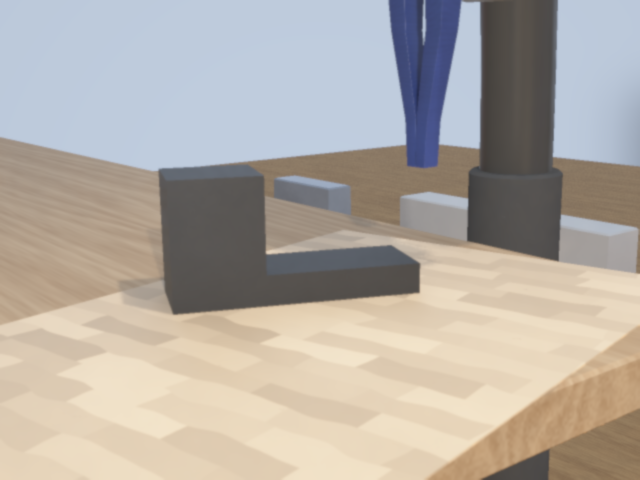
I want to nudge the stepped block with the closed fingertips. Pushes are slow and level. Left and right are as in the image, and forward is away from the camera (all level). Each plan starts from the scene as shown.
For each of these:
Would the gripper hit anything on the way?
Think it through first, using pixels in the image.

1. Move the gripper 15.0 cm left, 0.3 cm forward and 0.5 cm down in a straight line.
Path of the gripper's tip: [422, 166] to [167, 177]
Height above the table: 7.1 cm to 6.5 cm
After 9.5 cm, a finger hits the stepped block at [247, 164].
Answer: Yes.

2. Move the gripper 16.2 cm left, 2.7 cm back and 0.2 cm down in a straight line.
Path of the gripper's tip: [422, 166] to [136, 179]
Height above the table: 7.1 cm to 6.9 cm
After 9.1 cm, a finger hits the stepped block at [252, 167].
Answer: Yes.
